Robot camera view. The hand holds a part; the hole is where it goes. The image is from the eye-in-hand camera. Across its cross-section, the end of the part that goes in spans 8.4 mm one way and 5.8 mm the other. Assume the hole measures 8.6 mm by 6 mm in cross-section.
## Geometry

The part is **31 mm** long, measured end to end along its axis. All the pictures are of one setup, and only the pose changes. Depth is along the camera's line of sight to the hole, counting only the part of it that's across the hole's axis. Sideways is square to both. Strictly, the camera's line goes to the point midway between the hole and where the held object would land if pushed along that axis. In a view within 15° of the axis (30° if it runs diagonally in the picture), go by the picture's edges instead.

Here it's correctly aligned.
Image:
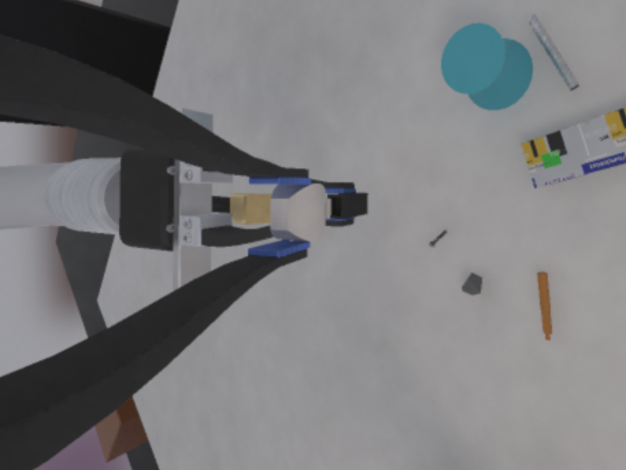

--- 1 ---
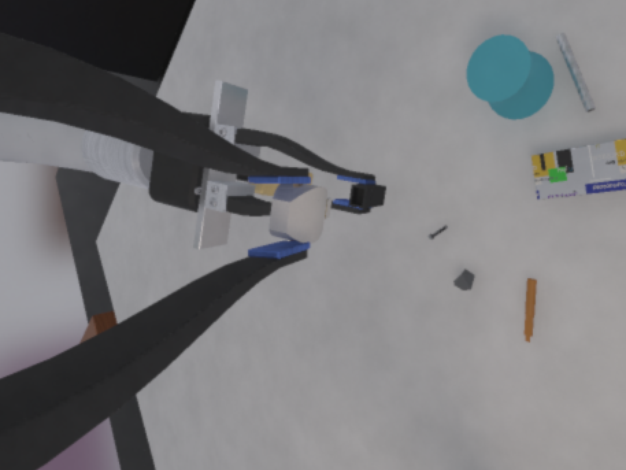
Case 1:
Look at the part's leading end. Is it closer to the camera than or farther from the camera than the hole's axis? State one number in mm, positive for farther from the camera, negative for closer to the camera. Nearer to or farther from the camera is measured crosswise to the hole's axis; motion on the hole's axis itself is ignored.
3.8
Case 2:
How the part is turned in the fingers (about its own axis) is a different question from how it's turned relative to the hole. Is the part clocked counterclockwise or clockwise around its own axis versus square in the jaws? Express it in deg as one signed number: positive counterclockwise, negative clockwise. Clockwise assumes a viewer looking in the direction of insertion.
-9
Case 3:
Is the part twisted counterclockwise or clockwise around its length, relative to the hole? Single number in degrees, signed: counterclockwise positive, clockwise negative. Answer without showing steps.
0
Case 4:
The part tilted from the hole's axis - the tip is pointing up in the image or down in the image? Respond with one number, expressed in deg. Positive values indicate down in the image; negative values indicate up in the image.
-2

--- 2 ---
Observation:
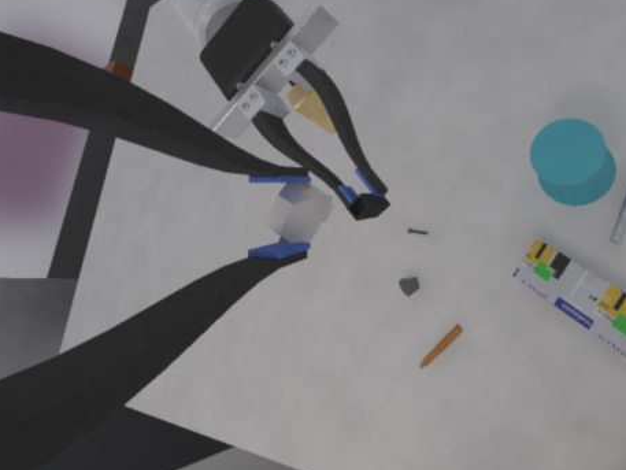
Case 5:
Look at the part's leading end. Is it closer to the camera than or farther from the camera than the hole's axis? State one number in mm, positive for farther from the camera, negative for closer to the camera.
2.1
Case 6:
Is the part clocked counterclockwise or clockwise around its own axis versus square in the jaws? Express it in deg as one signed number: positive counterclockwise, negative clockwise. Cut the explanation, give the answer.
-28
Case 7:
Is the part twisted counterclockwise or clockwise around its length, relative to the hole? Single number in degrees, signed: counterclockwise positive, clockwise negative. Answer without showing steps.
19
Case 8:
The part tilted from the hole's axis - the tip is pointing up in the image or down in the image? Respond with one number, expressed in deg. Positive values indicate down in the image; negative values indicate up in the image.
0

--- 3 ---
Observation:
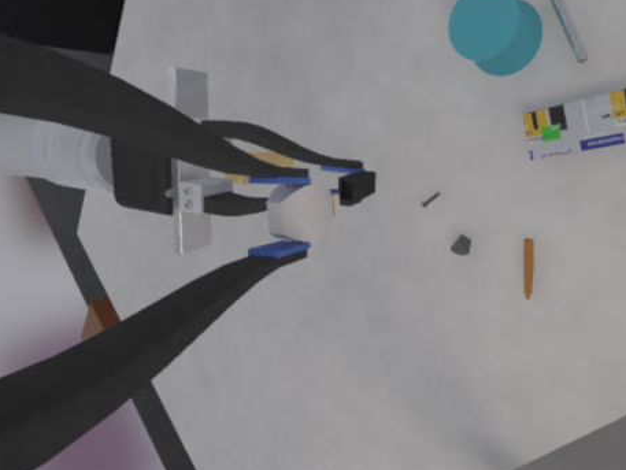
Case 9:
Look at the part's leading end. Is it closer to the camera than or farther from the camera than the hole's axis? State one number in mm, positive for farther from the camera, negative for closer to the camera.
2.1
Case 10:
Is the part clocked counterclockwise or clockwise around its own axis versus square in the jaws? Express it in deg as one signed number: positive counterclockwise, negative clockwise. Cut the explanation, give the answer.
0
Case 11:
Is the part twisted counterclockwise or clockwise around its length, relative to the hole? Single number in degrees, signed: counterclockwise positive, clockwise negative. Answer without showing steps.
7
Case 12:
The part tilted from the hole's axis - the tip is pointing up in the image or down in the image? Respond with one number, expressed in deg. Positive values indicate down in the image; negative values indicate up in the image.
8
